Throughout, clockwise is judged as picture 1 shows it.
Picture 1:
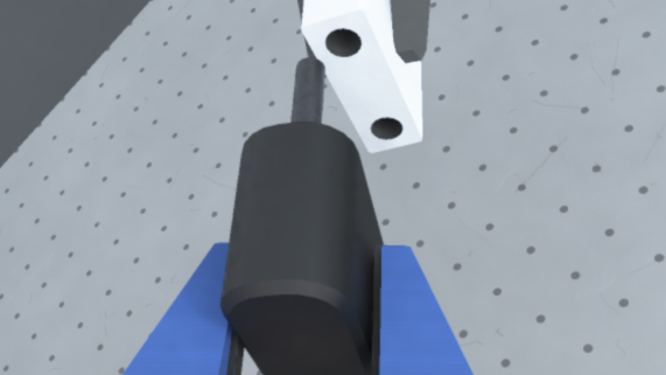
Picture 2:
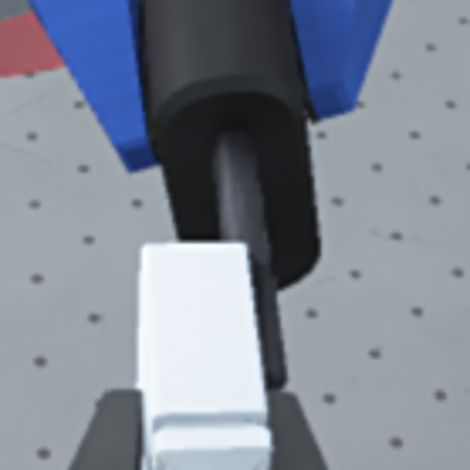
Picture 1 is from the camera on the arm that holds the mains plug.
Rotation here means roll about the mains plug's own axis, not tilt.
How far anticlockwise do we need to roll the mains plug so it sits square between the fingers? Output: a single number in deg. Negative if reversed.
-10
